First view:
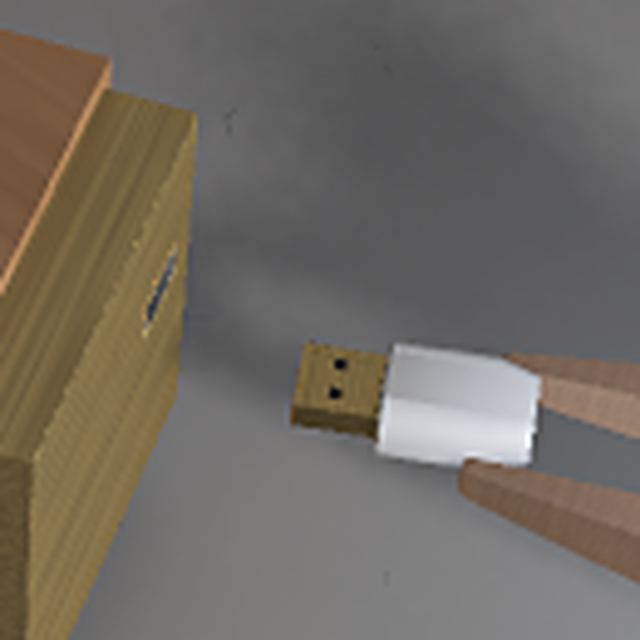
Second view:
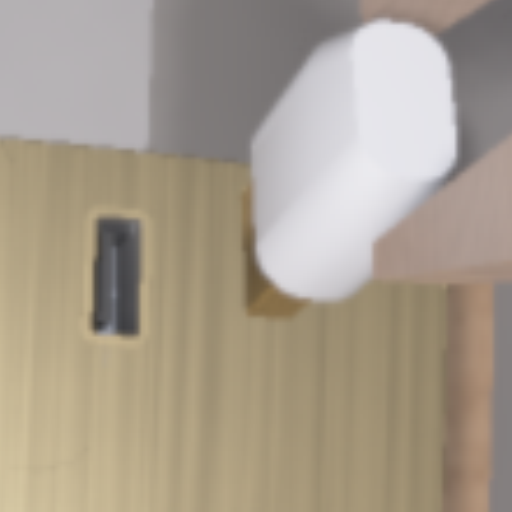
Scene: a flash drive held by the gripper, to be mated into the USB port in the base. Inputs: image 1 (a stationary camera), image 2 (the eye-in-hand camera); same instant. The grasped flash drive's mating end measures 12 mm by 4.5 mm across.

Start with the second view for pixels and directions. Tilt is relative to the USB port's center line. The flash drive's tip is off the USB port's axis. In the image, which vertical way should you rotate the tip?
Up

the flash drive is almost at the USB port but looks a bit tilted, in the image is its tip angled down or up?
its tip is angled down.

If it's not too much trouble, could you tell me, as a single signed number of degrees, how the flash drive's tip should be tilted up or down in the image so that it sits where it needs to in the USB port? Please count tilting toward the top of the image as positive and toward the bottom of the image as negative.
+9°

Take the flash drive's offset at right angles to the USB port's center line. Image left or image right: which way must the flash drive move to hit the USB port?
Image left

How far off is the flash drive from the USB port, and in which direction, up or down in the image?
2.1 mm down
